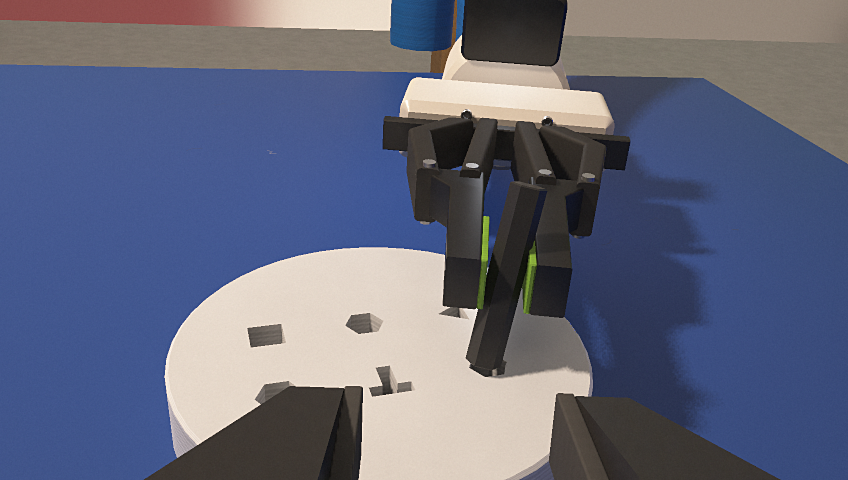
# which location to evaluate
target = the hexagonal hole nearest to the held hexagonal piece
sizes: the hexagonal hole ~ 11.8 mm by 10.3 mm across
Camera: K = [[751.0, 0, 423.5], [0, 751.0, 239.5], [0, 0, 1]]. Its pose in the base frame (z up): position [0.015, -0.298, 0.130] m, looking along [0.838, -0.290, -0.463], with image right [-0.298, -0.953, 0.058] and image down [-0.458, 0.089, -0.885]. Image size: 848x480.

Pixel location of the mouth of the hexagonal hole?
[488, 364]
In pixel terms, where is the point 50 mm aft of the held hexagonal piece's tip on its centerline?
[524, 202]
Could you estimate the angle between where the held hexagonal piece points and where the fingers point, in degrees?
73°
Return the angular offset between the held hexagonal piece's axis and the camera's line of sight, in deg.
71°
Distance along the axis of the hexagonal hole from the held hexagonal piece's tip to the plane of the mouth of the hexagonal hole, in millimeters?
1.7 mm
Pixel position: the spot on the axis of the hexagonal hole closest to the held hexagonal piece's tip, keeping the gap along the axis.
[488, 360]
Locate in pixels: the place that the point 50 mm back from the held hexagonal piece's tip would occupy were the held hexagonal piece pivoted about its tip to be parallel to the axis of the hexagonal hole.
[500, 212]
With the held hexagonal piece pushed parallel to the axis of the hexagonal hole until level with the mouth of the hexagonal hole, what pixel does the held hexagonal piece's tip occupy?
[482, 368]
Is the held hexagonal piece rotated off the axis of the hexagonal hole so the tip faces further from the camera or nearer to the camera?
Nearer
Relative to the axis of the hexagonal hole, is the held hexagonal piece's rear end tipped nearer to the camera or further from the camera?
Further
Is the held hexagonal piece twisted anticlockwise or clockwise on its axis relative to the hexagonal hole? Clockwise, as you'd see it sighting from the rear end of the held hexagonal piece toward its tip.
Clockwise
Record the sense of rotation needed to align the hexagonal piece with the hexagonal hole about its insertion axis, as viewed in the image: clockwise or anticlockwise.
anticlockwise
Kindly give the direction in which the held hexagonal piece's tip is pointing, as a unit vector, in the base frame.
[-0.21, 0.24, -0.95]
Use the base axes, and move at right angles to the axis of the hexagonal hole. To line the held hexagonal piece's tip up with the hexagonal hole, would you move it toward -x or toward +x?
+x
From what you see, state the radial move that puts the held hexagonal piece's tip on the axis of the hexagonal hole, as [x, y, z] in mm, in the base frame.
[1.1, -2.4, 0.0]
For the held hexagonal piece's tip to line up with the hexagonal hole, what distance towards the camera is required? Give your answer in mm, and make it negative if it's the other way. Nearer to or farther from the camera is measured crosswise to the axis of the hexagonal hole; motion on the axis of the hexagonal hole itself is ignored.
-2.0
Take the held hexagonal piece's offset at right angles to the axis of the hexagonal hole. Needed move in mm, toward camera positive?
-2.0 mm
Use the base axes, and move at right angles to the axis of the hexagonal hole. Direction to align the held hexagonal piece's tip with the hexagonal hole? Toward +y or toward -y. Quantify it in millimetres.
-y, 2.4 mm
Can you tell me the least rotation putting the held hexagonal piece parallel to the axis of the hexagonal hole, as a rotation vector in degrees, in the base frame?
[-14, -12, 0]
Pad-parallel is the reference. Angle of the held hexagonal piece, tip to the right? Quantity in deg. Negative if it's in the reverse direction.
-8
